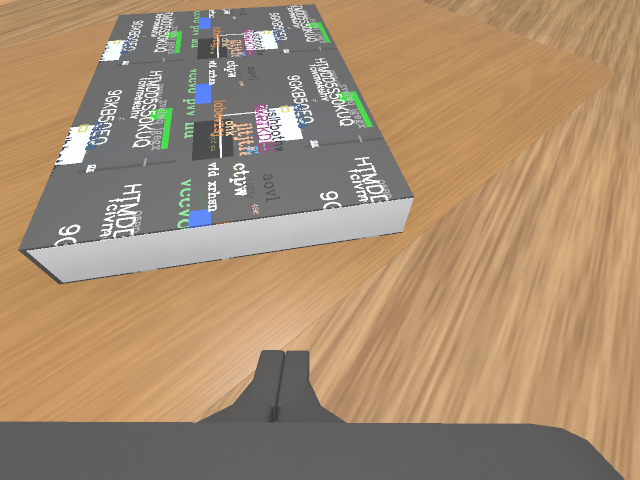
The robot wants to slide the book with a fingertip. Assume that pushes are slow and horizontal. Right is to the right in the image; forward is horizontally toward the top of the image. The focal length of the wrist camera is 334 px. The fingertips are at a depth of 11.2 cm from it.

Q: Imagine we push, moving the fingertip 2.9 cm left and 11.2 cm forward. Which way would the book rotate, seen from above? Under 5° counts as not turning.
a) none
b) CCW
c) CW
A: a

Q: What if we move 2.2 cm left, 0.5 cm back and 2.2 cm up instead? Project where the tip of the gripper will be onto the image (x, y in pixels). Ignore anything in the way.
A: [197, 350]

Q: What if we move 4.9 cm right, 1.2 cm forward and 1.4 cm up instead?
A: [434, 309]
